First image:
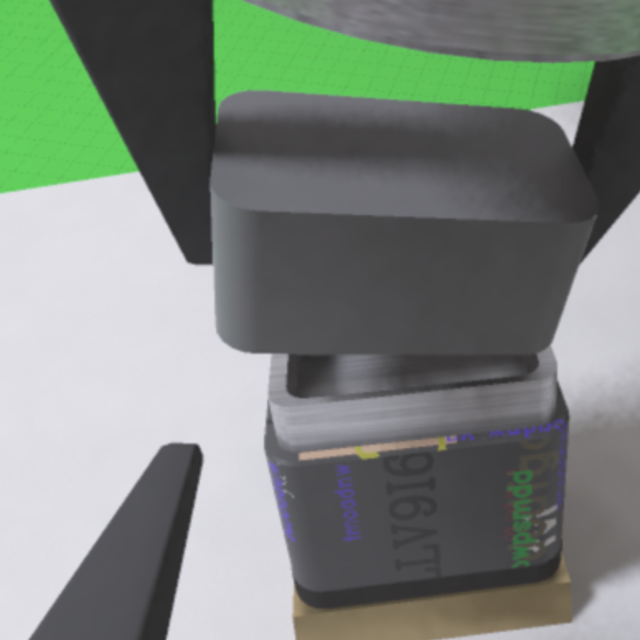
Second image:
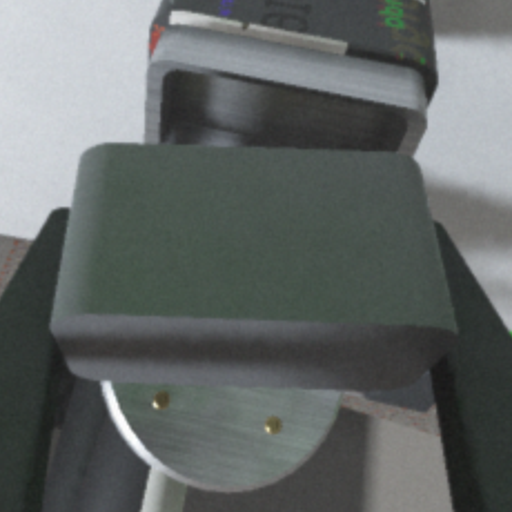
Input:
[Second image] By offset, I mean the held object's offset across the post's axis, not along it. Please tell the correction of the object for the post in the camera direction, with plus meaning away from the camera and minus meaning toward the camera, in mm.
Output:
-1.9 mm
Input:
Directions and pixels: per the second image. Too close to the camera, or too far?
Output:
Too far.
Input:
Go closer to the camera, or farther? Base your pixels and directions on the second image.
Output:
Closer.
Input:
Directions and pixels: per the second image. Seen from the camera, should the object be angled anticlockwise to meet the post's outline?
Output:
No
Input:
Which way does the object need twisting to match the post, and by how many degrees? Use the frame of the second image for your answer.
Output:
Clockwise, 3°
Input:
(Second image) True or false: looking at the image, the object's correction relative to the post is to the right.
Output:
True
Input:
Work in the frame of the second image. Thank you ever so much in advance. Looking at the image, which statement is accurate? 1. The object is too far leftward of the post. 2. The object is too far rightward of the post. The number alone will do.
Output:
1
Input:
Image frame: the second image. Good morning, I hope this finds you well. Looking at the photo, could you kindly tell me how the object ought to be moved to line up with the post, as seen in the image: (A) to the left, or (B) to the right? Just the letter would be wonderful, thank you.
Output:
B
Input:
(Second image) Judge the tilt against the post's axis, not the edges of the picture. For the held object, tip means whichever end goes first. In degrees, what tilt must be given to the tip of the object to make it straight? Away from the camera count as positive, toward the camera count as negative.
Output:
+8°
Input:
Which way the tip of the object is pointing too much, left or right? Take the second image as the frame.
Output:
It points too much to the left.
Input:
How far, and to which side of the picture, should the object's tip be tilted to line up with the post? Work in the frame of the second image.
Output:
10° to the right
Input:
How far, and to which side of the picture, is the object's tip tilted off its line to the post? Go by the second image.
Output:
10° to the left
